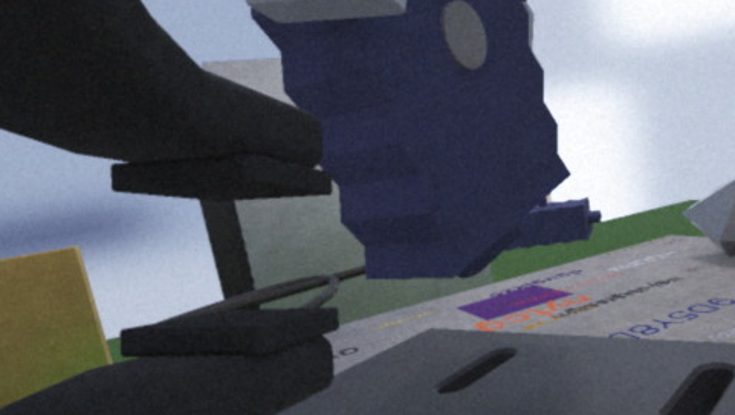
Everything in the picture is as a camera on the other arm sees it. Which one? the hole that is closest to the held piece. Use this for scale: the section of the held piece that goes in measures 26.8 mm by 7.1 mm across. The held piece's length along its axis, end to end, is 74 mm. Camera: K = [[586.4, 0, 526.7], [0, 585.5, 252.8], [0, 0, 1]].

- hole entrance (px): [477, 368]
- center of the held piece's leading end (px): [490, 253]
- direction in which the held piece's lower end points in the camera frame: [0.28, 0.89, 0.37]
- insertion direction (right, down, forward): [0.16, 0.97, 0.17]
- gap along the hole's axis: 26.4 mm
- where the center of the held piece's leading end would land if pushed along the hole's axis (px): [506, 350]
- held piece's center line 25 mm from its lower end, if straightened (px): [473, 156]

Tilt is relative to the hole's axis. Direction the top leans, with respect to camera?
Toward the camera.

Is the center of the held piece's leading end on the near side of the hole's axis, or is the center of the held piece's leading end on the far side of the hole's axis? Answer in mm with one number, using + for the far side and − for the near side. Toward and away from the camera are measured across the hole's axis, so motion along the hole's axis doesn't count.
9.4

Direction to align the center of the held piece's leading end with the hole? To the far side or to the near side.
near side

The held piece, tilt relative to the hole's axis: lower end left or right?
right

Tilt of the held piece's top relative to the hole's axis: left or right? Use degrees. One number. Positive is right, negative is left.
-8.9

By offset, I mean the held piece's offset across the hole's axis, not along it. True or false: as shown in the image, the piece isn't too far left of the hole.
True

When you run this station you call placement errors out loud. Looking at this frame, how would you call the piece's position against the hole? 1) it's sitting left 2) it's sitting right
2

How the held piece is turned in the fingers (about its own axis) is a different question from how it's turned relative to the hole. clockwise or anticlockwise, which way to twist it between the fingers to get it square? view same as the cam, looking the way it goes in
anticlockwise

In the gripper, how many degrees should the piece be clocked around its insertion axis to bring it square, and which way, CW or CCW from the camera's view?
19.4° CCW
